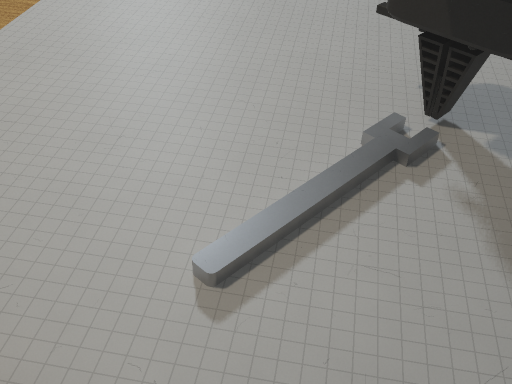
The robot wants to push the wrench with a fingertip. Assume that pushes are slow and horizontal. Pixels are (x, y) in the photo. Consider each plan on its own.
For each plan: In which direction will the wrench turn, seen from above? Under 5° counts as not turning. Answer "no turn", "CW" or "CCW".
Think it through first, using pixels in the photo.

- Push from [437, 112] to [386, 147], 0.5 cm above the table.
Center of mass: [335, 181]
The line of the push goes through the center of mass.
That leaves almost no lever to turn it.
Answer: no turn

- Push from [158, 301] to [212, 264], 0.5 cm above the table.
Center of mass: [335, 181]
The line of the push goes through the center of mass.
That leaves almost no lever to turn it.
Answer: no turn
